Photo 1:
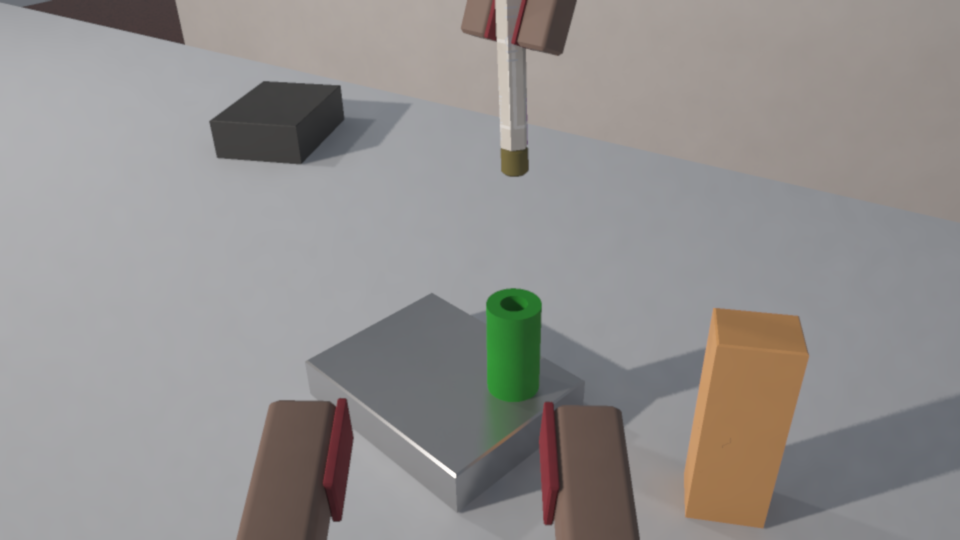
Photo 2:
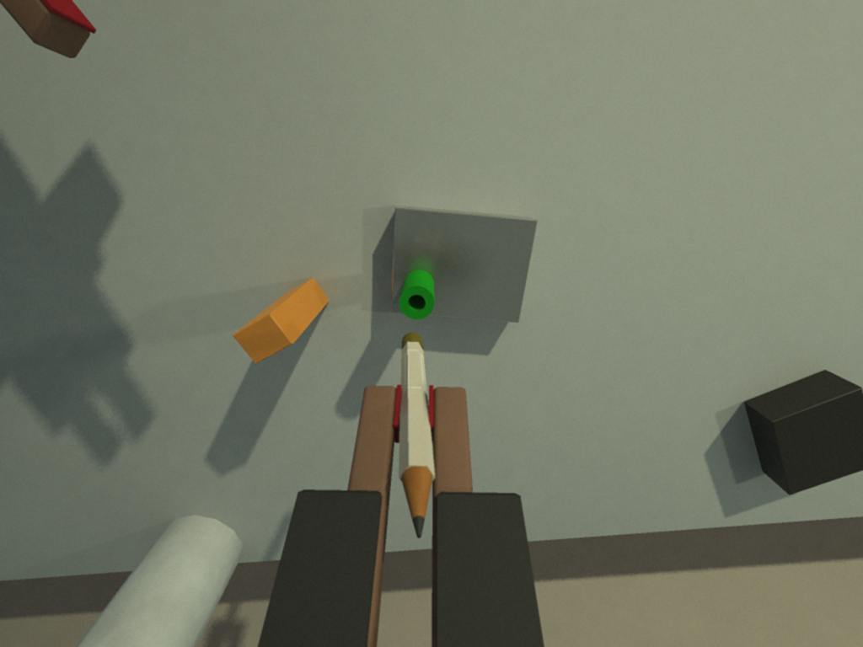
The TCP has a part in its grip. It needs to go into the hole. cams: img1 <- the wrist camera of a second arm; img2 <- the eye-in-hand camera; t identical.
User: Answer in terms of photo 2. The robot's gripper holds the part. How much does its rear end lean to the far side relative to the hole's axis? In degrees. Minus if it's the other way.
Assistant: 1

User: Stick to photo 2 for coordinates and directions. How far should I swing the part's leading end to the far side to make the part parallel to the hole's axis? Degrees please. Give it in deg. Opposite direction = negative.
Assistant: 1

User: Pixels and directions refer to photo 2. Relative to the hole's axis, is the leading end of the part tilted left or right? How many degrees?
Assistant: left, 4°

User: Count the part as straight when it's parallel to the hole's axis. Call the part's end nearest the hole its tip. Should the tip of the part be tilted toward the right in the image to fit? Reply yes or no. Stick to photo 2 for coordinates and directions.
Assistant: yes

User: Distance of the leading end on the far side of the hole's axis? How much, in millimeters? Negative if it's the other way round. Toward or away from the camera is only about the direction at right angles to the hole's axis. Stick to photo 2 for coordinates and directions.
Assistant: 0.0

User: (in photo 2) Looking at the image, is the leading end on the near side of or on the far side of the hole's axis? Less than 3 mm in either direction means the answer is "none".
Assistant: none

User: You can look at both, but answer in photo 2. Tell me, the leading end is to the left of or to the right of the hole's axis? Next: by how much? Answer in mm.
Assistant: 0.0 mm
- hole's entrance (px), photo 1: (513, 303)
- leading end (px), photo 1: (515, 173)
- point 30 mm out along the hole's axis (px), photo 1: (514, 228)
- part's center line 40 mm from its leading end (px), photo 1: (511, 43)
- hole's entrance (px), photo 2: (416, 303)
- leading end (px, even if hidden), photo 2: (412, 340)
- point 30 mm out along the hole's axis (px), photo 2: (414, 323)
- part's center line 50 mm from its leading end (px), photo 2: (414, 414)
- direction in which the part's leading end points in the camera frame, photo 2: [-0.06, -0.40, 0.92]
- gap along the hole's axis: 49.8 mm
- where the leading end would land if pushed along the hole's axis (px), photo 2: (416, 303)
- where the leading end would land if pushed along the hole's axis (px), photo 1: (513, 303)

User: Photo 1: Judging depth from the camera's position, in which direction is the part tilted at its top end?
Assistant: Away from the camera's position

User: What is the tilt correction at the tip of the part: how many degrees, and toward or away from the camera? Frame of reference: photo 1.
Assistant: 4° away from the camera

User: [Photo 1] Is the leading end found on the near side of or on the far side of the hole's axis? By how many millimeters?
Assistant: far side, 0.1 mm
